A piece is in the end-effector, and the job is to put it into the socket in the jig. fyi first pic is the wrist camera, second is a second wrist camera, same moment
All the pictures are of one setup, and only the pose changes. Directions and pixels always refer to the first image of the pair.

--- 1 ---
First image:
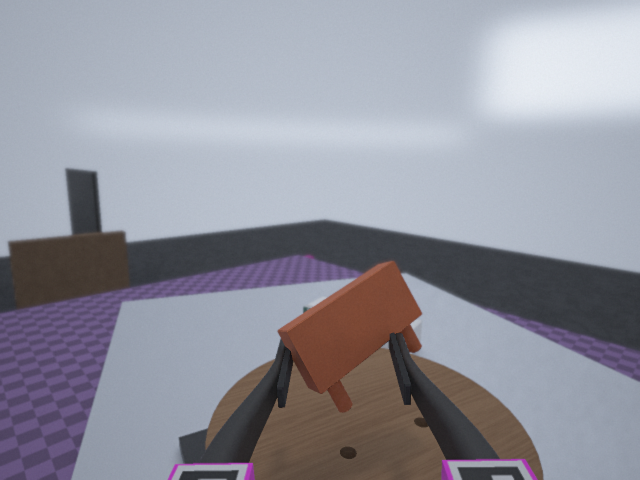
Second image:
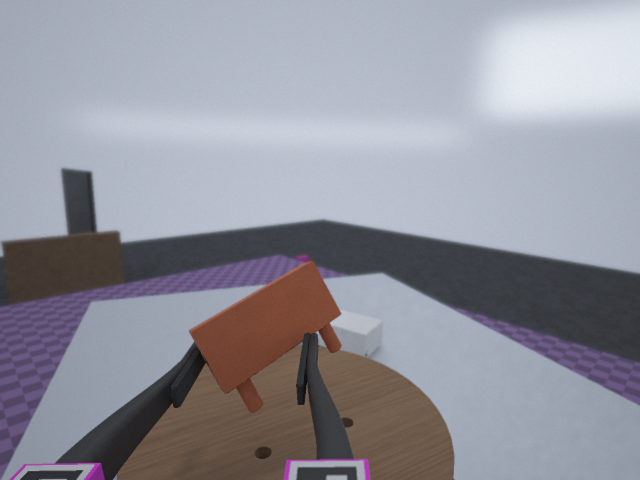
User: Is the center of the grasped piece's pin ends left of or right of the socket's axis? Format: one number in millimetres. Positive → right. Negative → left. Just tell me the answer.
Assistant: -3.0
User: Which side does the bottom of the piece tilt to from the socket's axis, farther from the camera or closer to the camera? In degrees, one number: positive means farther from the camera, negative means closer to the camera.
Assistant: -3
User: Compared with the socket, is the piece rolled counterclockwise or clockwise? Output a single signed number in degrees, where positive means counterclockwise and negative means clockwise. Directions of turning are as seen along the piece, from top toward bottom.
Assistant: 0
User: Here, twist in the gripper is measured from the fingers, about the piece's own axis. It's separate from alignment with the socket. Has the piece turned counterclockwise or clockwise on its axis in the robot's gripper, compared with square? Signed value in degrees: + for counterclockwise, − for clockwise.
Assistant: +29
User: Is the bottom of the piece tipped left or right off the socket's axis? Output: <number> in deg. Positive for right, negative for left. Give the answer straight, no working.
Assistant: +31
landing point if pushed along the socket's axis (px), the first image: (379, 440)
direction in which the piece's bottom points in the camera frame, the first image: [0.48, 0.88, 0.02]

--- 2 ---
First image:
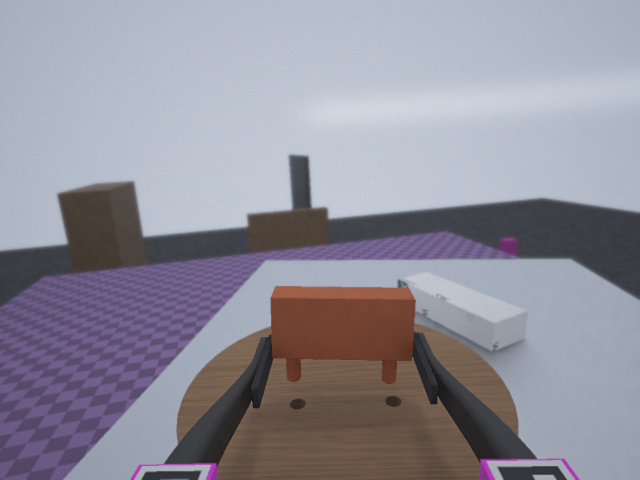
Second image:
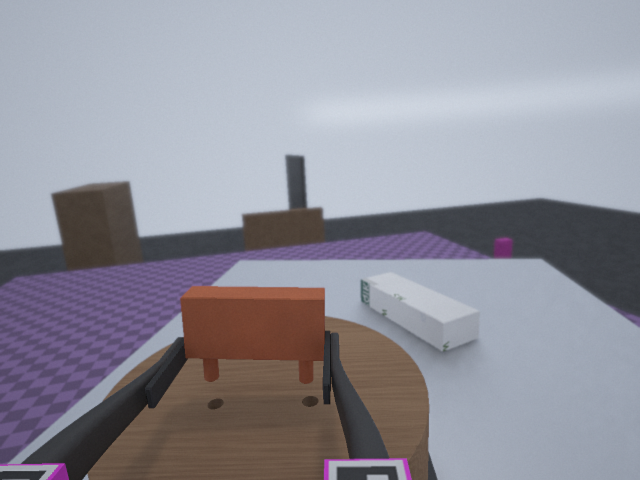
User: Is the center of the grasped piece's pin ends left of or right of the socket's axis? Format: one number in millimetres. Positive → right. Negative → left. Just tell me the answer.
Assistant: -1.3
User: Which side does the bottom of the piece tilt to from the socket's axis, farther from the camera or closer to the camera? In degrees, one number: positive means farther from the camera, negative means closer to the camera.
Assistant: 0
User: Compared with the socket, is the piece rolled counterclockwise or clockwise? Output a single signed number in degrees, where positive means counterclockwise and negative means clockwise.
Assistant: -1
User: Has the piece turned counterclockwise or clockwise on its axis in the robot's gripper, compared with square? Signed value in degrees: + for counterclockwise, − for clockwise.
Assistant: 0
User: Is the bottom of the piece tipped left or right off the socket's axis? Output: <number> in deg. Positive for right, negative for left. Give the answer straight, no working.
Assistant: -3
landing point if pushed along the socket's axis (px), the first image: (341, 397)
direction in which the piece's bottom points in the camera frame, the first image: [0.00, 0.97, 0.23]

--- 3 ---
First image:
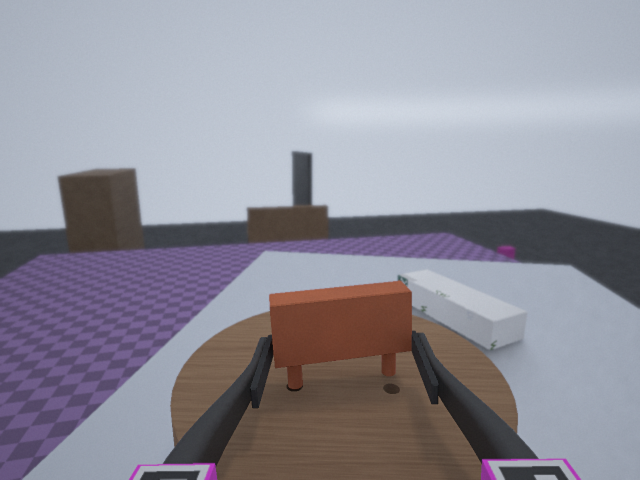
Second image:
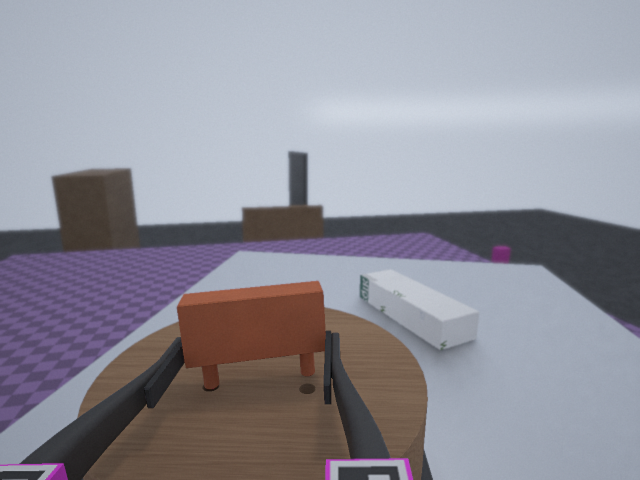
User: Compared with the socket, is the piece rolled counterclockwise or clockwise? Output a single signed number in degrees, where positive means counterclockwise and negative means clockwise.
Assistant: +10
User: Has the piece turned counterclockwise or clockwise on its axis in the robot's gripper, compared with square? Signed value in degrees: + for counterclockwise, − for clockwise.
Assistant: +10
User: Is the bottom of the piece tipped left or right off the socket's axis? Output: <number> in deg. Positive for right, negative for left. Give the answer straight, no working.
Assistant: +3
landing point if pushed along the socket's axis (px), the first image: (342, 382)
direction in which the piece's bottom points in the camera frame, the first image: [0.05, 0.97, 0.24]

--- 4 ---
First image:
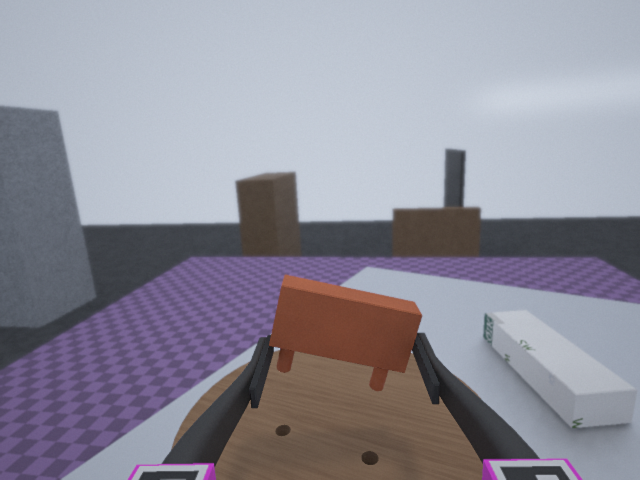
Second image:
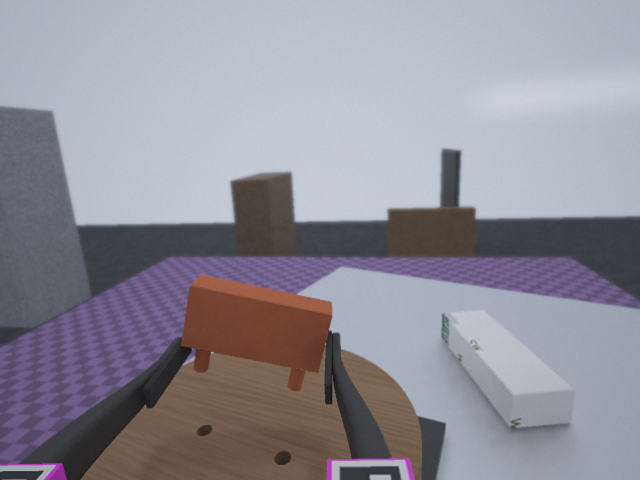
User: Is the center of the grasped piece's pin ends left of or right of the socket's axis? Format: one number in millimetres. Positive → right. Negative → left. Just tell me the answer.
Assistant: +3.6
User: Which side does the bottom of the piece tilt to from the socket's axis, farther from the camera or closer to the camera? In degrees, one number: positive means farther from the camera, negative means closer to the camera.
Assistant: +1
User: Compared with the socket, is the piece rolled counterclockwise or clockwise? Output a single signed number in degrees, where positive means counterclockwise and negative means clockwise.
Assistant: +25
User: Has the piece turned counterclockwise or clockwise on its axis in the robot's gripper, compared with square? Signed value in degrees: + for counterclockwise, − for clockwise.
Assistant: +2
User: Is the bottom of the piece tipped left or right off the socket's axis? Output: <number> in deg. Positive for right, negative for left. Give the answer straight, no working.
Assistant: -15
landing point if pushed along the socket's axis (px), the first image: (332, 430)
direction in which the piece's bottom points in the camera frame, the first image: [-0.22, 0.95, 0.24]

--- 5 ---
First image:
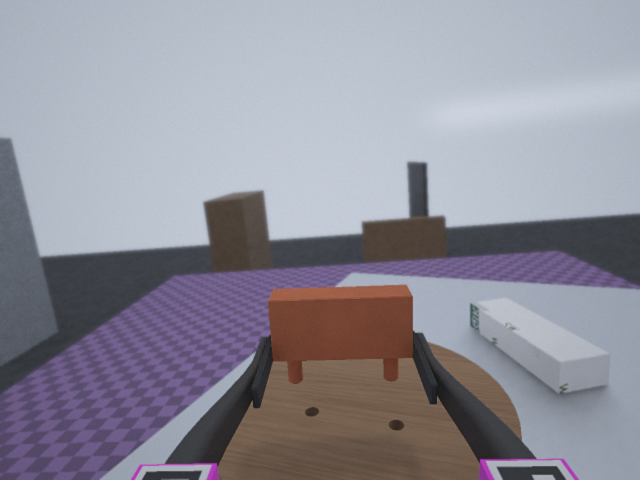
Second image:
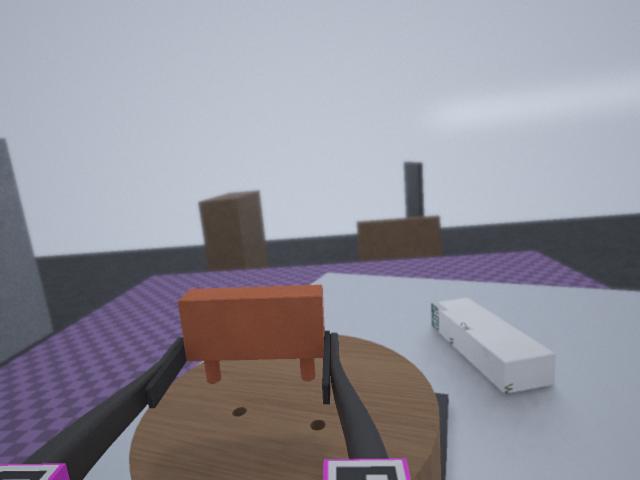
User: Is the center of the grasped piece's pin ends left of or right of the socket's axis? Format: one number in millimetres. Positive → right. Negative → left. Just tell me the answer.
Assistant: -2.5
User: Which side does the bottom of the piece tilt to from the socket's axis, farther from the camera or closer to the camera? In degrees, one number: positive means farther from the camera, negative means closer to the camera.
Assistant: +2
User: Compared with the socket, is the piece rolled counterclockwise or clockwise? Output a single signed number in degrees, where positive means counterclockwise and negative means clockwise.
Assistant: +18
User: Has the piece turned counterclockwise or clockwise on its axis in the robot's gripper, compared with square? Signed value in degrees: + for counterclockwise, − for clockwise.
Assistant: 0
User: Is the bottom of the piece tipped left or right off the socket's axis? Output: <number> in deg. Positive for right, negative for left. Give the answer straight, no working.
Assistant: -2
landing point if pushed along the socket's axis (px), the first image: (347, 433)
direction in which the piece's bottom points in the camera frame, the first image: [0.05, 0.97, 0.24]
